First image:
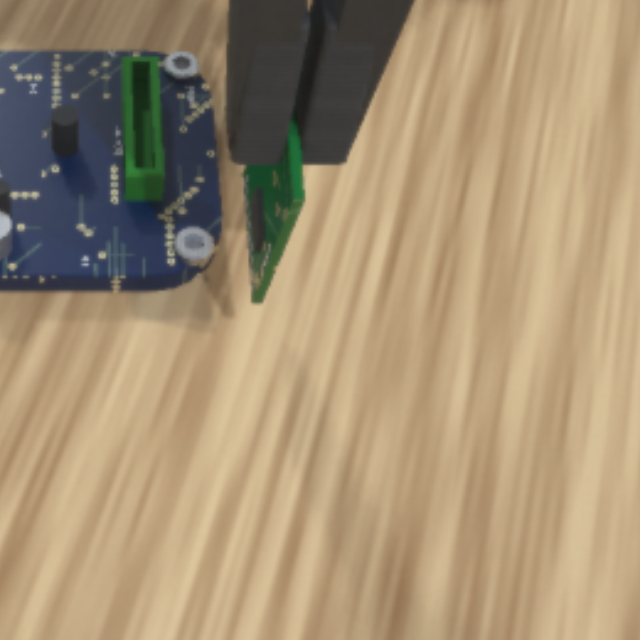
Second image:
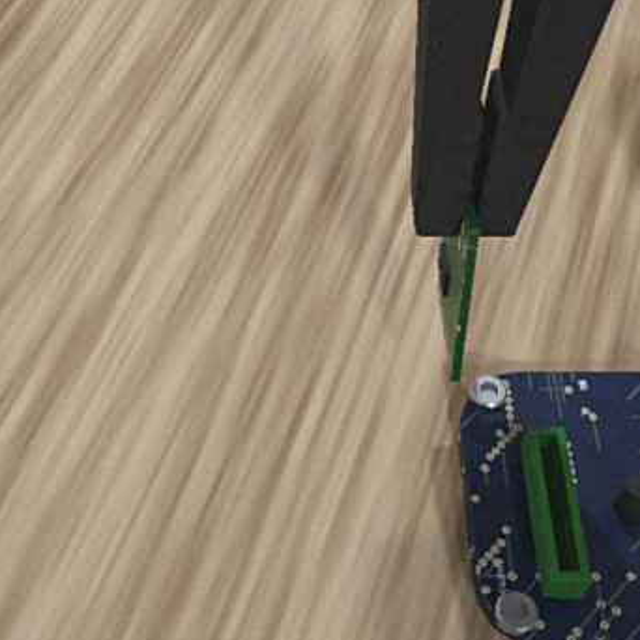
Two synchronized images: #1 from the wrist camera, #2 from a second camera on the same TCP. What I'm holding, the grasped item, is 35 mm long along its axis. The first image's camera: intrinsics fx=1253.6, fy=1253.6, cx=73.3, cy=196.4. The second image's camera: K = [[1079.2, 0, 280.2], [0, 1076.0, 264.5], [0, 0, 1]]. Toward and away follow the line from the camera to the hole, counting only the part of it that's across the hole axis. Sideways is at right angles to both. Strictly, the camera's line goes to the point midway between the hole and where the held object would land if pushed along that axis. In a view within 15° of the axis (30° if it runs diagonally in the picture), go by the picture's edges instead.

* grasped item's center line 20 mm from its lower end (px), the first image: (273,176)
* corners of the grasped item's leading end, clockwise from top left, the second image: (436,289), (445,288), (460,382), (450,382)
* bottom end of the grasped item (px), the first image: (252,237)
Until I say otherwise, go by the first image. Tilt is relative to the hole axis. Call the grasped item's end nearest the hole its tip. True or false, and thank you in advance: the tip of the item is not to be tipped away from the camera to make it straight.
True
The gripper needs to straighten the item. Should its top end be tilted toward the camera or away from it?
away
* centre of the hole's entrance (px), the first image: (142,112)
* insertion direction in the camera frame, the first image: [0.00, 0.60, 0.80]
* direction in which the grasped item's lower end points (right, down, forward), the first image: [-0.03, 0.46, 0.89]
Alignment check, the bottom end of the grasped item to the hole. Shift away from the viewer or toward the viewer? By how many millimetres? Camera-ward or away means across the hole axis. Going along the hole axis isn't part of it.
27.1 mm away
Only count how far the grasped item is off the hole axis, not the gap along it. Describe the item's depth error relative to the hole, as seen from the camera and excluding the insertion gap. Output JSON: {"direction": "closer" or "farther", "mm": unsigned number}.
{"direction": "closer", "mm": 27.1}
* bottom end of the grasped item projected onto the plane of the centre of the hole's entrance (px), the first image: (248,254)
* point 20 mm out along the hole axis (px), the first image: (148,31)
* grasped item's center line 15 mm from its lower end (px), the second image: (454,273)
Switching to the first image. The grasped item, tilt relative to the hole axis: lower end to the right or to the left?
left
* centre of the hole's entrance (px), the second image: (558,500)
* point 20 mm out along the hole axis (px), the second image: (585,443)
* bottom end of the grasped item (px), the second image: (448,333)
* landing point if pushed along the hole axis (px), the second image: (444,347)
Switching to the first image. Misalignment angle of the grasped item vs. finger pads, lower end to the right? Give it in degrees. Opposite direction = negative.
-1.7
